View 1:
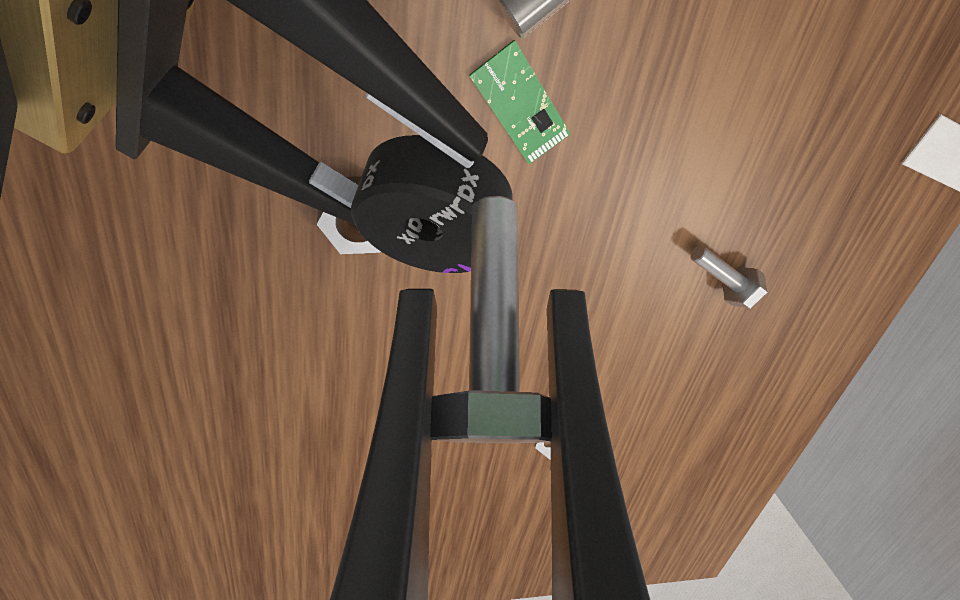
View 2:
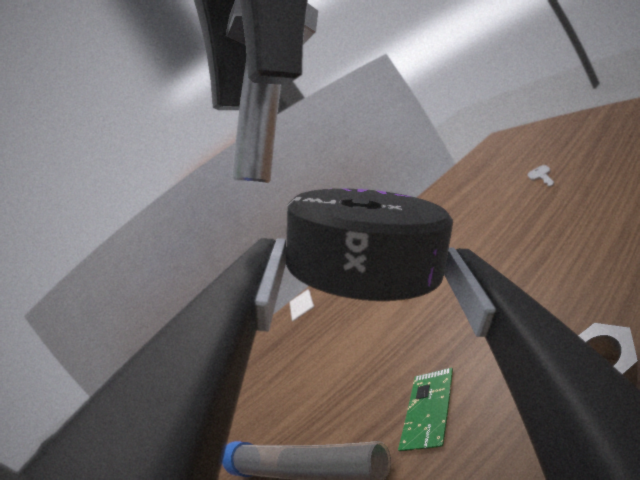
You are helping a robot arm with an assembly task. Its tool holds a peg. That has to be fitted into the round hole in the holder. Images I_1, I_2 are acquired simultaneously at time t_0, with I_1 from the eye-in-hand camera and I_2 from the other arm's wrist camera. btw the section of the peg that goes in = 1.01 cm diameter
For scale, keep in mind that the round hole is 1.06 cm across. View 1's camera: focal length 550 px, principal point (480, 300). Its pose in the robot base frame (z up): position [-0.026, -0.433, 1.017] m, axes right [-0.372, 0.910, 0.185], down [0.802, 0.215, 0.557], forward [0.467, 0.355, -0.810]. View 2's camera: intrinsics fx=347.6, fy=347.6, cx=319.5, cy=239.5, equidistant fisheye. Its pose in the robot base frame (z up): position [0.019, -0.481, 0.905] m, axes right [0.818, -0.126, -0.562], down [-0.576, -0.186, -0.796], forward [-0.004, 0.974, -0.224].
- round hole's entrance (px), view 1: (422, 229)
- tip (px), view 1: (495, 205)
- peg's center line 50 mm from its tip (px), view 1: (493, 439)
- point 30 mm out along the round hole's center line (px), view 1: (392, 335)
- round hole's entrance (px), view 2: (361, 203)
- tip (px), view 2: (250, 182)
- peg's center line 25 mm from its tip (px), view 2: (261, 89)
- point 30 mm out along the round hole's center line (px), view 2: (370, 78)
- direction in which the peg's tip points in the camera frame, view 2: [-0.09, 0.99, 0.08]
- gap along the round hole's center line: 3.0 mm
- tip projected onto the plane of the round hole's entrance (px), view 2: (250, 193)
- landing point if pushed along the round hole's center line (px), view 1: (497, 194)
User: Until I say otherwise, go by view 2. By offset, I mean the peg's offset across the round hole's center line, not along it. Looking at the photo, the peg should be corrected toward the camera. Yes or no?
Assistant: Yes
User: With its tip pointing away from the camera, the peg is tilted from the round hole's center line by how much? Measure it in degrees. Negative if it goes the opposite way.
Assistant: -14
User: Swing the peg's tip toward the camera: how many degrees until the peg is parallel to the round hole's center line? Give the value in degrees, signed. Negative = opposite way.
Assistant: -14
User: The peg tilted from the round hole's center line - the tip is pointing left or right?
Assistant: left
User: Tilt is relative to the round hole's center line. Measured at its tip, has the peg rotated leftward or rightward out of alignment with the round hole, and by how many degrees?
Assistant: Leftward, 2°
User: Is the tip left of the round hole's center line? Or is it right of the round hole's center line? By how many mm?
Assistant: left, 27.6 mm
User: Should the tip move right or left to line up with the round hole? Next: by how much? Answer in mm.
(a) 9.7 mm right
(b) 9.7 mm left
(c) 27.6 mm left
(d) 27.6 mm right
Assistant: d
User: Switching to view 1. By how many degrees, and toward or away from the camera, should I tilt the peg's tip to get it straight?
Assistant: 7 degrees, away from the camera.
